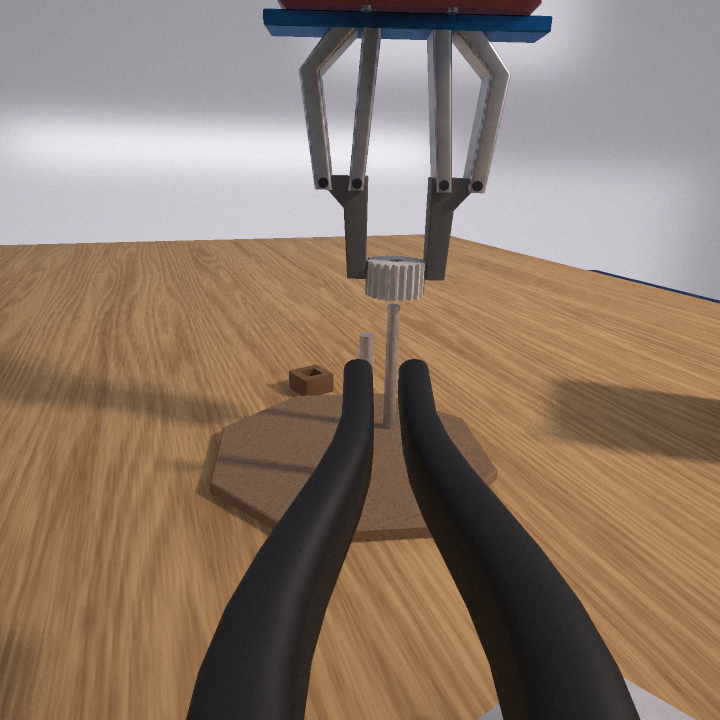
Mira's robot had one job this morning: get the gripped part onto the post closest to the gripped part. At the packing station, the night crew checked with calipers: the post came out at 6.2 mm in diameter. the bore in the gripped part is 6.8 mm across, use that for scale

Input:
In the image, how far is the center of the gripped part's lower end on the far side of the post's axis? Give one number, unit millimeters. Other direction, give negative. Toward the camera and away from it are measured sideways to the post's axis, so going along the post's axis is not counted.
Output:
0.0
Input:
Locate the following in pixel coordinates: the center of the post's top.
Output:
[394, 305]
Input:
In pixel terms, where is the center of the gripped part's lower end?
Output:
[394, 294]
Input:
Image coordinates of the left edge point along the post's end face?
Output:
[387, 305]
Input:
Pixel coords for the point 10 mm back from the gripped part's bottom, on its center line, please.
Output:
[395, 274]
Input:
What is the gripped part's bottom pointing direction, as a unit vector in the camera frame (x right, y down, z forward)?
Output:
[-0.02, 0.94, 0.34]
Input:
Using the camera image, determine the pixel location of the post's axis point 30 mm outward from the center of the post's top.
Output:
[396, 244]
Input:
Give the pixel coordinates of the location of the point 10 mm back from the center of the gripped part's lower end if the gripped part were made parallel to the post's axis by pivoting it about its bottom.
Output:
[395, 274]
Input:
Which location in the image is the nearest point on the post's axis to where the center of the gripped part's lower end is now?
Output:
[394, 294]
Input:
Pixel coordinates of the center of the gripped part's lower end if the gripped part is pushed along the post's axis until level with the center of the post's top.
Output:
[393, 305]
